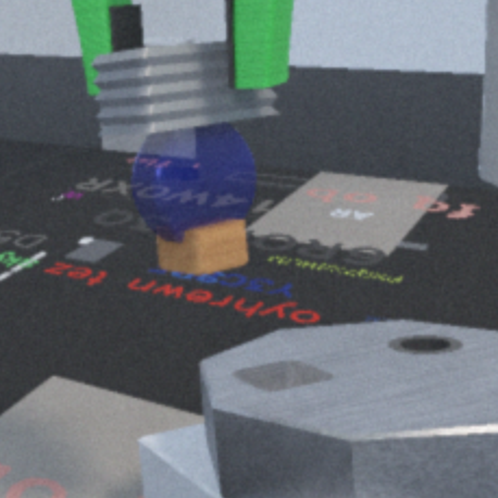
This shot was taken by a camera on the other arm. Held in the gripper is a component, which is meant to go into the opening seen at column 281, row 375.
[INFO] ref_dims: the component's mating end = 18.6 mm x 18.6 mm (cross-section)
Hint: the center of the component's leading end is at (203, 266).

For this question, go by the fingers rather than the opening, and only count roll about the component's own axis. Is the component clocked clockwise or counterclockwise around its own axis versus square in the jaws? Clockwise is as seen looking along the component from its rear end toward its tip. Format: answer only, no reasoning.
clockwise
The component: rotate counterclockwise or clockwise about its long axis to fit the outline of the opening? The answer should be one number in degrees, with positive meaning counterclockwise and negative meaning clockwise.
-15.3
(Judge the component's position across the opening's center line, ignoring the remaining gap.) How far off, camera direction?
5.9 mm too far from the camera.
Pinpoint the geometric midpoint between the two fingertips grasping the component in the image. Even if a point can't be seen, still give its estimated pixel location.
(185, 87)
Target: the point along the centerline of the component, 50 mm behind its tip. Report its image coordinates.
(185, 82)
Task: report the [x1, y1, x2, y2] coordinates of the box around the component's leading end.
[157, 257, 250, 275]
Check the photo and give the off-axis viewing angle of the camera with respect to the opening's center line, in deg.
72.3 degrees
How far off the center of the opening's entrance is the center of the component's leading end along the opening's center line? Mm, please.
29.3 mm
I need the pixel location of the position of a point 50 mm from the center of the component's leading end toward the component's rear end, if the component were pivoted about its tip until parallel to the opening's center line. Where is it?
(185, 82)
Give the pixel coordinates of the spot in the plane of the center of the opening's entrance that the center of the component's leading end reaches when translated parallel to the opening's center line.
(213, 371)
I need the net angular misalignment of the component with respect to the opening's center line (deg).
0.0 degrees
